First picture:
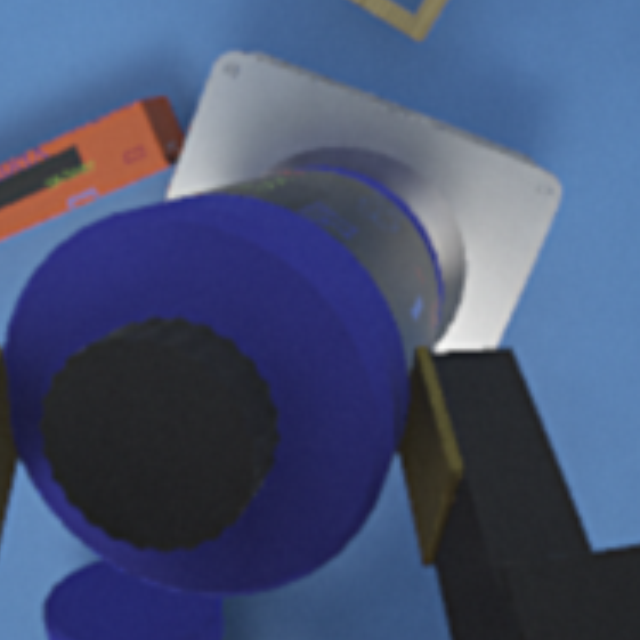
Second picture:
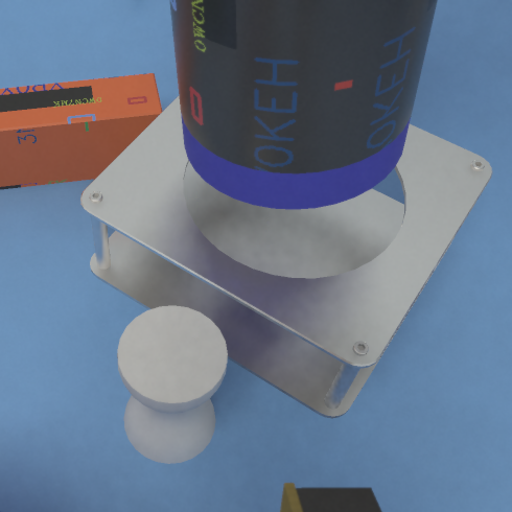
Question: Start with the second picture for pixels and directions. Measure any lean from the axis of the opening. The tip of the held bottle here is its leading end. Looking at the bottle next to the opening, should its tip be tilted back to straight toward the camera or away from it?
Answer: Its tip should be tilted back away from the camera.

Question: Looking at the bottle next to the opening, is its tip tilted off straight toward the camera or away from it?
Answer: Its tip is tilted off toward the camera.

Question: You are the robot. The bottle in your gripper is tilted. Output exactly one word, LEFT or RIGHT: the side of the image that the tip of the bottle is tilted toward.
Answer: RIGHT

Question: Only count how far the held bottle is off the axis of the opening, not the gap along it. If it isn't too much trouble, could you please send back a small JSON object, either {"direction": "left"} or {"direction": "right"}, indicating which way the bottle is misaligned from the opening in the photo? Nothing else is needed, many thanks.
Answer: {"direction": "left"}
